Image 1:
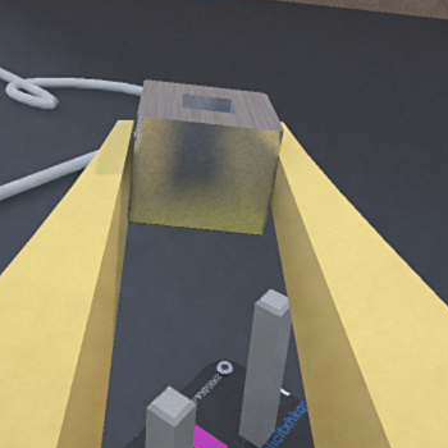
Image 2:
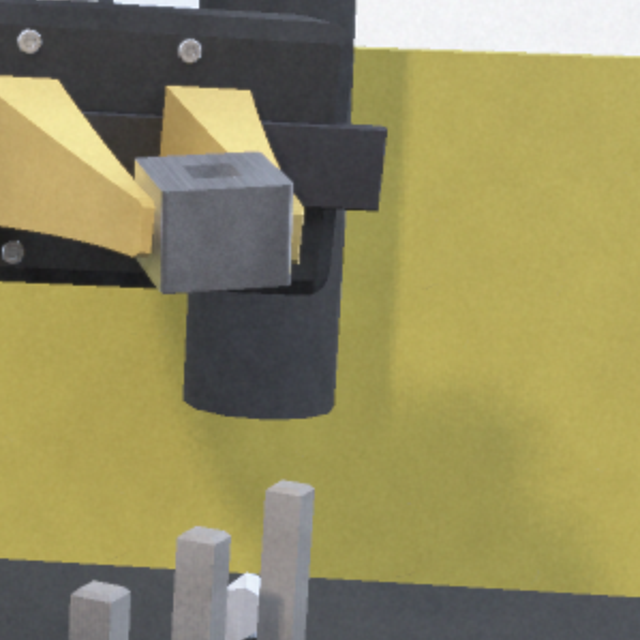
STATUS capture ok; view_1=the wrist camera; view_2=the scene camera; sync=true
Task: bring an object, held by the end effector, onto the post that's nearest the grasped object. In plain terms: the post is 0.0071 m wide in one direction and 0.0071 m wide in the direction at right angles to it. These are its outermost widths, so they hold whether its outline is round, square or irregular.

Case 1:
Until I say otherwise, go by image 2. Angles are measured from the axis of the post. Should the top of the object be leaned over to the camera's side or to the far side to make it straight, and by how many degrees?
To the far side, 9 degrees.

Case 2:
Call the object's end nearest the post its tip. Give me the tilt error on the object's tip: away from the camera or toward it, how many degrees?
Away from the camera, 9°

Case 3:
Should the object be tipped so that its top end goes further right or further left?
right

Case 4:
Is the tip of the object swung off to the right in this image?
Yes.

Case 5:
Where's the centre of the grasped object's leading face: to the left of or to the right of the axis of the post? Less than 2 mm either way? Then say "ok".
ok

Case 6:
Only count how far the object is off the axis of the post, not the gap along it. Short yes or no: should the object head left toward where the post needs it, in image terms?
No

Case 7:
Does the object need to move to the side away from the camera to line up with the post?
Yes
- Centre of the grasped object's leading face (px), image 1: (195, 200)
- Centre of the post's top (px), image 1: (171, 402)
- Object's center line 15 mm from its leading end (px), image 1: (206, 117)
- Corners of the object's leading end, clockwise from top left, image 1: (135, 170), (251, 182), (266, 236), (126, 222)
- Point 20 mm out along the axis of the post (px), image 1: (176, 326)
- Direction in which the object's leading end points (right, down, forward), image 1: [-0.12, 0.94, 0.32]
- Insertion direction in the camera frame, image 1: [-0.05, 0.89, 0.45]
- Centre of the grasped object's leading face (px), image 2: (210, 271)
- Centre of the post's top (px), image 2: (204, 531)
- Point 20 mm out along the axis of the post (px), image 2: (210, 419)
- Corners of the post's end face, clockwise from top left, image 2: (184, 532), (196, 525), (224, 530), (212, 537)
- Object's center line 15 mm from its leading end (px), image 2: (212, 184)
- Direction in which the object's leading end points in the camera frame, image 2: [0.03, 0.94, 0.34]
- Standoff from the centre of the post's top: 46 mm
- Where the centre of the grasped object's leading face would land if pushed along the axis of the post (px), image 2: (195, 535)
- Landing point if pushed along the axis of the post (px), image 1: (182, 393)

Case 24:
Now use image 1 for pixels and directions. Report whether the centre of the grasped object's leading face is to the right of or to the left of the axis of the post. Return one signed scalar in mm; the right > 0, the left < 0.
2

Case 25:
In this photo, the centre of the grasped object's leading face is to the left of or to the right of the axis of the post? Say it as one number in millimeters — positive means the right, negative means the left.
2
